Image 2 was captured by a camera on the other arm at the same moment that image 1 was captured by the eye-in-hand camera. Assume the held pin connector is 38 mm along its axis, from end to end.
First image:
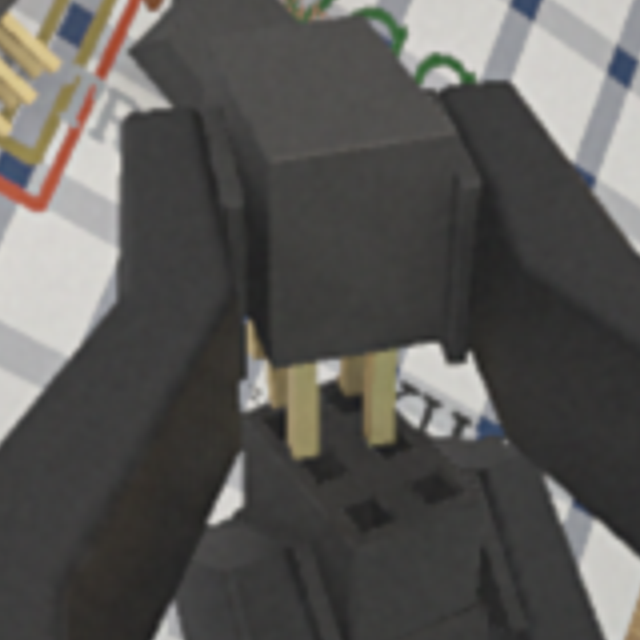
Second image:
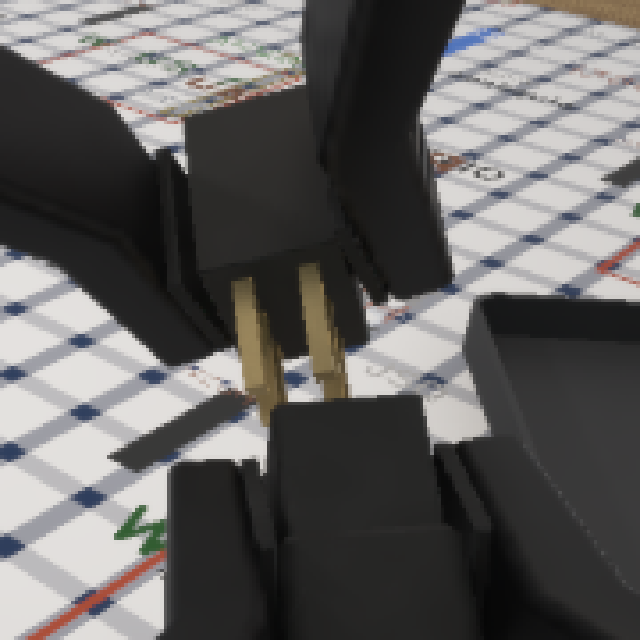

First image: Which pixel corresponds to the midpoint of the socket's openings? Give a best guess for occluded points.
(357,451)
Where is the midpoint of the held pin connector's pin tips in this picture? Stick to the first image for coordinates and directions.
(317,392)
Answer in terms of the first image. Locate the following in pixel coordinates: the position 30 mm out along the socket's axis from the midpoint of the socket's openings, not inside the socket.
(364,223)
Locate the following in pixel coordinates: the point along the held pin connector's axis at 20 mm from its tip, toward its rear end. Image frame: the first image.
(318,240)
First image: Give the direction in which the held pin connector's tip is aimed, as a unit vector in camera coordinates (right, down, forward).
[0.10, 0.85, 0.52]
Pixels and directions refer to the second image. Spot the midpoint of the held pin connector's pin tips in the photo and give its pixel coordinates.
(303,414)
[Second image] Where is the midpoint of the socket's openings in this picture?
(335,446)
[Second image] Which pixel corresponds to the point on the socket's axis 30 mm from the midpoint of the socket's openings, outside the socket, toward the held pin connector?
(304,232)
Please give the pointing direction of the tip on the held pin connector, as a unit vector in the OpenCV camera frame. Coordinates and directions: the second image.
[0.05, 0.91, -0.41]
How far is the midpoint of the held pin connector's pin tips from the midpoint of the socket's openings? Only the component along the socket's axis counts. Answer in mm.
6.6 mm
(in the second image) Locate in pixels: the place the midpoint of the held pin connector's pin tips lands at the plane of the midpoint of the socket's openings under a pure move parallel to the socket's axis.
(309,463)
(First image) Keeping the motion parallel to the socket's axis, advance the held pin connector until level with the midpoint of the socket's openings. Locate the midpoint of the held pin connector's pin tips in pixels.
(316,438)
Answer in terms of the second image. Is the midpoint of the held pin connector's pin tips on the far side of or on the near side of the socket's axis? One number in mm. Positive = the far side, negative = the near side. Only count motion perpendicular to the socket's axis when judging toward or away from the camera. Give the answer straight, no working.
3.5
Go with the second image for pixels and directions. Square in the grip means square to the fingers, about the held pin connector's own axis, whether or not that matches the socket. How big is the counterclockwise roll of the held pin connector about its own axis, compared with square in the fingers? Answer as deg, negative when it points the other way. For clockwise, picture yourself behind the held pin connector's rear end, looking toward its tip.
8
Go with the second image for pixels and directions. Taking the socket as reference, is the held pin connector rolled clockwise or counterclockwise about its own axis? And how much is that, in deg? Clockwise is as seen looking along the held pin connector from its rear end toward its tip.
clockwise, 15°
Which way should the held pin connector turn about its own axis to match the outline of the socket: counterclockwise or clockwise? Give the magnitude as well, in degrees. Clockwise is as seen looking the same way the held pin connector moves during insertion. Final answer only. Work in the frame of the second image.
counterclockwise, 15°
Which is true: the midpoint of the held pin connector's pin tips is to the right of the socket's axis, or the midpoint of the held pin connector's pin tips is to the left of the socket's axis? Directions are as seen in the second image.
left
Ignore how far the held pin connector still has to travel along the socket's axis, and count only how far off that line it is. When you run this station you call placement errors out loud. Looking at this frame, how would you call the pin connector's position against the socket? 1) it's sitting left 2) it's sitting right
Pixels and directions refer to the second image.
1
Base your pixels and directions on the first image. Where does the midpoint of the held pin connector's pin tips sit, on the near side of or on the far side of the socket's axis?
far side
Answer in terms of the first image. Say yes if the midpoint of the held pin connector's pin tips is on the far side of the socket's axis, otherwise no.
yes
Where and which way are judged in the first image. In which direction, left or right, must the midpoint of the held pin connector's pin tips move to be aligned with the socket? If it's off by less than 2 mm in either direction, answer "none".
right
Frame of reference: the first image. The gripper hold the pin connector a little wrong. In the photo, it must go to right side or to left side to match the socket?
Right side
